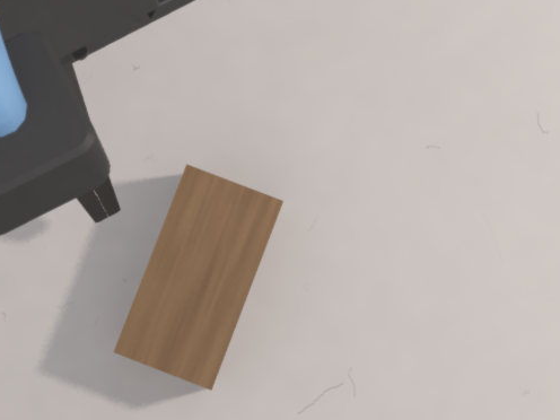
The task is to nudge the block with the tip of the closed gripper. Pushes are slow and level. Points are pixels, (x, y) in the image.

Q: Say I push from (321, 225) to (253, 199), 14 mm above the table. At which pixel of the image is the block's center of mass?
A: (198, 278)

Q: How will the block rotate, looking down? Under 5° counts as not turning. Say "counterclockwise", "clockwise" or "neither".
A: counterclockwise
